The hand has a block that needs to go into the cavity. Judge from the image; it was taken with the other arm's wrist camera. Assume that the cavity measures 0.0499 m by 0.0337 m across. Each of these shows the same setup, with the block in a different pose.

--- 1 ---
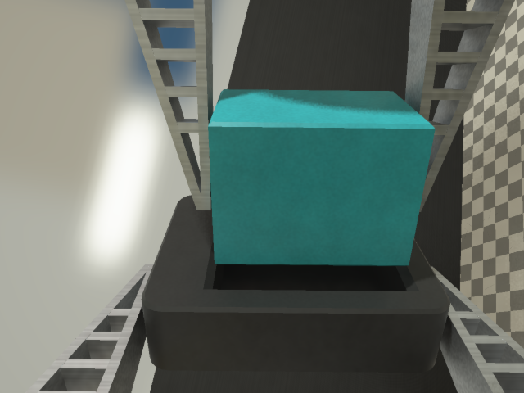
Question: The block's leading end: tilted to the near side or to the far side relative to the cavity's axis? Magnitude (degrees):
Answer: 0 deg

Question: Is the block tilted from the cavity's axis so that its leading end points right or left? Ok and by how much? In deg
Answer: 0 deg

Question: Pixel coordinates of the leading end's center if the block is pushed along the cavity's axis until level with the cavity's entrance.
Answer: (304, 248)

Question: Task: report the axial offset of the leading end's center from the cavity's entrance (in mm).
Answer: 5.1 mm

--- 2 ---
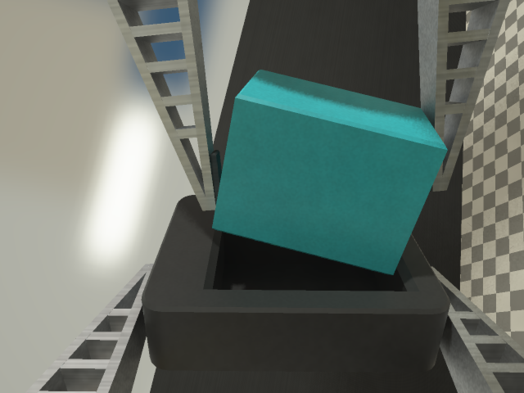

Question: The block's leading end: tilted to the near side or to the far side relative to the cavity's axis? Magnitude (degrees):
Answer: 0 deg

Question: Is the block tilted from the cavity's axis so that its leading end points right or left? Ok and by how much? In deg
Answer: Left, 11 deg

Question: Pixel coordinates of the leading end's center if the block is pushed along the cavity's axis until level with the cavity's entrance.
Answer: (303, 238)

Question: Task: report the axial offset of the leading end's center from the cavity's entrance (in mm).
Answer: 5.4 mm

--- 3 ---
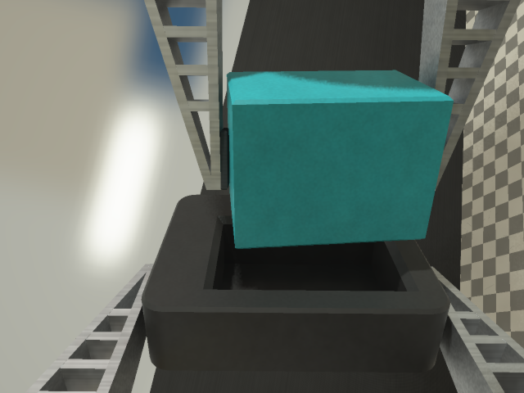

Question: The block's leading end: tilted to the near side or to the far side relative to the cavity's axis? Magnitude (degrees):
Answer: 0 deg

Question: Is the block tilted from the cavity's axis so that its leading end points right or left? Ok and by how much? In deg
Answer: 0 deg

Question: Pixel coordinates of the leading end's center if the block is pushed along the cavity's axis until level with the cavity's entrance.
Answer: (315, 244)

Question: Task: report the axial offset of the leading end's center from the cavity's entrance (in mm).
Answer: 9.8 mm

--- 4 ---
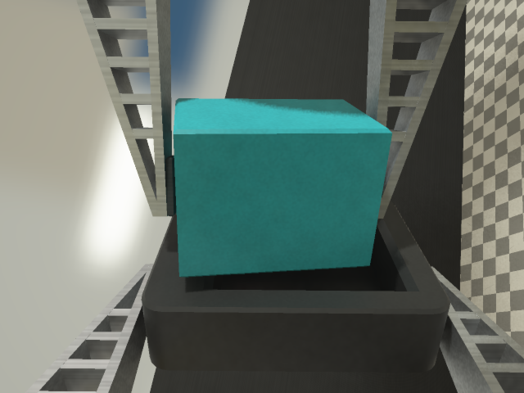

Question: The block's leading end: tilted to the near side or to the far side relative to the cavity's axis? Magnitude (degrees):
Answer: Near side, 2 deg

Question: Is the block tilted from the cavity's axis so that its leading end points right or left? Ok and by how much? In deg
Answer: Left, 2 deg

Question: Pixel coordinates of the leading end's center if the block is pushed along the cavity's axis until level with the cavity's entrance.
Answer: (266, 249)

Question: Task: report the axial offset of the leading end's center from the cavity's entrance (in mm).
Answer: 3.0 mm

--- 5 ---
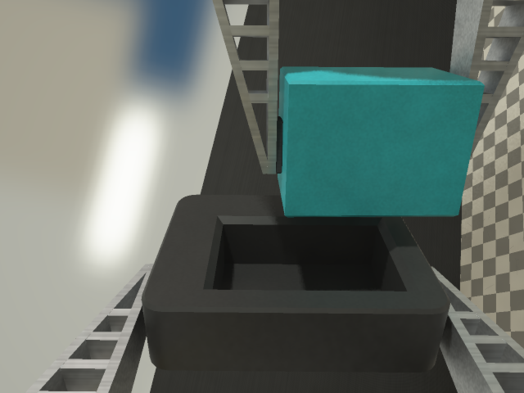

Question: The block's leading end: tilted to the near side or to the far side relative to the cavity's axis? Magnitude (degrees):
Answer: Near side, 4 deg

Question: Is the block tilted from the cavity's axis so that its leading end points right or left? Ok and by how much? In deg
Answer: Right, 1 deg

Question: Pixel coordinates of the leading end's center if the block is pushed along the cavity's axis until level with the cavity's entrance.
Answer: (355, 221)

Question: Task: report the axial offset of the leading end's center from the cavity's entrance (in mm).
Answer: 9.3 mm

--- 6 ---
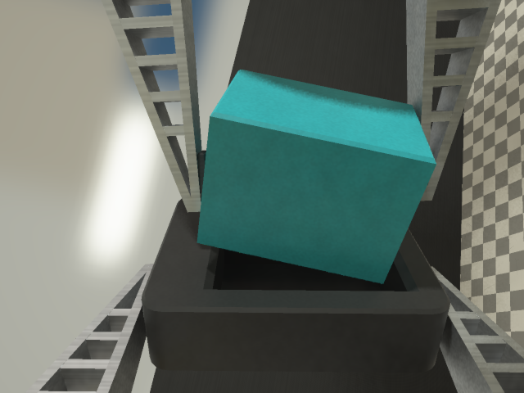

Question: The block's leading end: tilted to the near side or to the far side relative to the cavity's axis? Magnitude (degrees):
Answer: Far side, 7 deg

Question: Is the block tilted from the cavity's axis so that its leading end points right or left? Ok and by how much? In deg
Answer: Left, 9 deg

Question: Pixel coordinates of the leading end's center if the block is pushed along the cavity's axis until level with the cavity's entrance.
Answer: (293, 244)

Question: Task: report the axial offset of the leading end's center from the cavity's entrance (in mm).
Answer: 5.7 mm

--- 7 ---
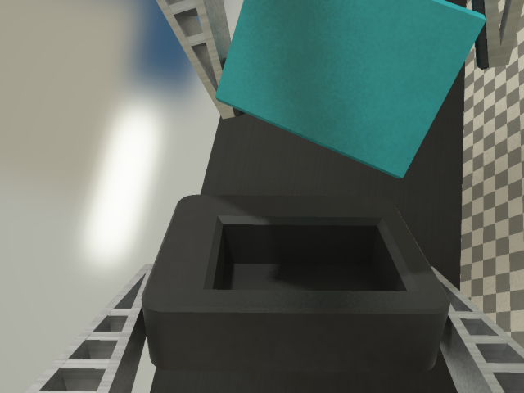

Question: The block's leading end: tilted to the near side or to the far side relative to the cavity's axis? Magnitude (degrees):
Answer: Near side, 3 deg

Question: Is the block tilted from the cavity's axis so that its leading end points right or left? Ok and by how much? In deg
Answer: Left, 18 deg

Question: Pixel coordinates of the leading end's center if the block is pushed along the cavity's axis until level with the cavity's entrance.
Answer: (309, 234)

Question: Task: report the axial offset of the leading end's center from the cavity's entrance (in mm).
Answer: 33.8 mm

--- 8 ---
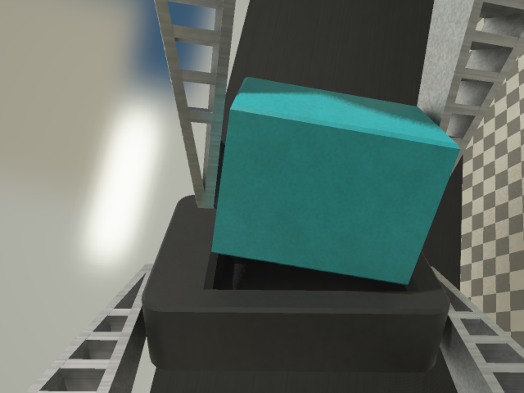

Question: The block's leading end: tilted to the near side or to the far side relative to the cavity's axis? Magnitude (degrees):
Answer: Near side, 1 deg

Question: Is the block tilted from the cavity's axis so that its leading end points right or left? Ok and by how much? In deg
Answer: Left, 9 deg

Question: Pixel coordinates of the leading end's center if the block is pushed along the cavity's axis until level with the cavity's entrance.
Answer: (305, 254)

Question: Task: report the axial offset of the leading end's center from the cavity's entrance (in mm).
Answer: 5.9 mm
